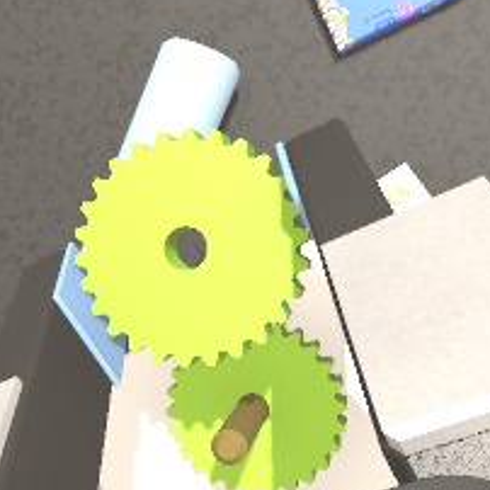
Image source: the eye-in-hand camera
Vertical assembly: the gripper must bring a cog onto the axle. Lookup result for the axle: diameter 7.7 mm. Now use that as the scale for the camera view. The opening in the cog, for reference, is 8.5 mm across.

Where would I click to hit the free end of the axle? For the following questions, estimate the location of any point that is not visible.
x=227, y=449

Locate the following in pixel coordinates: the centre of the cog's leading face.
x=197, y=248

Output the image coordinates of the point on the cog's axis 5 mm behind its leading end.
x=191, y=248

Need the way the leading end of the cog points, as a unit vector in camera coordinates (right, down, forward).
[0.32, -0.04, 0.95]

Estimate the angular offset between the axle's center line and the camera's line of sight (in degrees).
19.1

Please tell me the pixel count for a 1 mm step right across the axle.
4.8

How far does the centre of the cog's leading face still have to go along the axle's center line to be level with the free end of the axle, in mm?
3 mm

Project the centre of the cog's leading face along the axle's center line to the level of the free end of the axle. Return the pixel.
x=201, y=247

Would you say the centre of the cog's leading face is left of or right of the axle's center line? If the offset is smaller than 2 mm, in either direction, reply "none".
Left

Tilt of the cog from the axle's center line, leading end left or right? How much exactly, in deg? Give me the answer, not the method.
0.4° right

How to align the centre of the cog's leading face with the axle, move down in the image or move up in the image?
Down

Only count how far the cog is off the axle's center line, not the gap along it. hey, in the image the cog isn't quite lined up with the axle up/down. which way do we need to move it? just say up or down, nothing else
down

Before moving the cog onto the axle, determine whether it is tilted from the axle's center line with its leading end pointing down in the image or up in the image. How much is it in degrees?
0.7° down

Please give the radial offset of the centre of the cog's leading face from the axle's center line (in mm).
42
